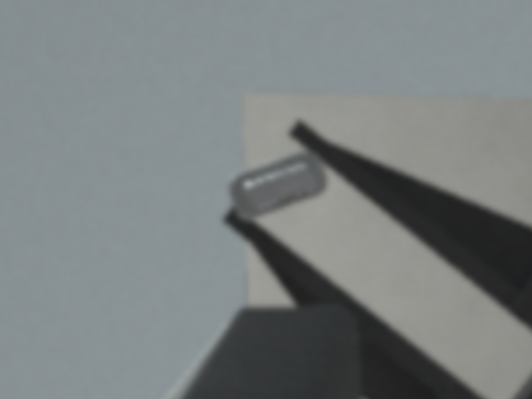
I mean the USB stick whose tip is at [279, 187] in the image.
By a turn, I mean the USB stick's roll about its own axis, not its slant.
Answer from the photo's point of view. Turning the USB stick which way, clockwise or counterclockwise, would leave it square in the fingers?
Counterclockwise
